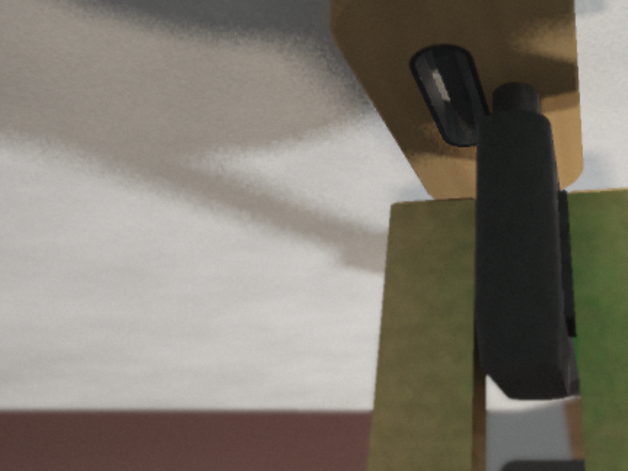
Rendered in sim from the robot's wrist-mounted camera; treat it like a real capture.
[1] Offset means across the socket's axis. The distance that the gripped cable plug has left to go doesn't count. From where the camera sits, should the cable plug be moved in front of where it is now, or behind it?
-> in front
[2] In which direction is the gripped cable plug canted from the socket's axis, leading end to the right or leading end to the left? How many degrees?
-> right, 6°
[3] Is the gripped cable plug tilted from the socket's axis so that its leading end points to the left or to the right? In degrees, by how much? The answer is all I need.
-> right, 6°
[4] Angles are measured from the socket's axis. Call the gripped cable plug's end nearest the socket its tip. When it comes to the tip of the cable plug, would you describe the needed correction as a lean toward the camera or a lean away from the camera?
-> Toward
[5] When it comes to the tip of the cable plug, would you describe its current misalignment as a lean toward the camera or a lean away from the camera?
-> Away
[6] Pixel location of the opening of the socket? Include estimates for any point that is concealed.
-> (456, 102)
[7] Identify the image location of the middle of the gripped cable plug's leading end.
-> (522, 130)
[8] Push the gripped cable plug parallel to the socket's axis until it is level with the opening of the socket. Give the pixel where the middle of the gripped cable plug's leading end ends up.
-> (521, 118)
